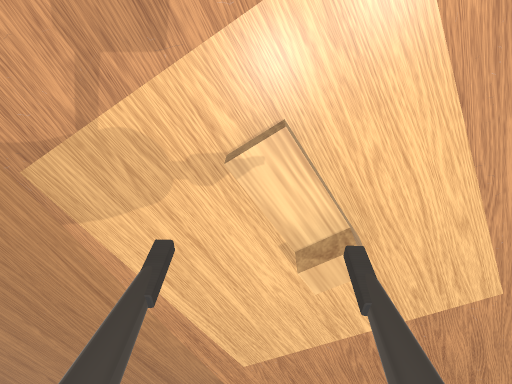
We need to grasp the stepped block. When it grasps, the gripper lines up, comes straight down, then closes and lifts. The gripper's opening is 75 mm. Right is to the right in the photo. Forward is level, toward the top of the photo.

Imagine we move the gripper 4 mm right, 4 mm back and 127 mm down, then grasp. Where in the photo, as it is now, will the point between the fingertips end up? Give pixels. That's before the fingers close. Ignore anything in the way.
(267, 142)

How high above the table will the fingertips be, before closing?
4 mm

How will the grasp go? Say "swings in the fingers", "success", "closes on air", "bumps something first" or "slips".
slips
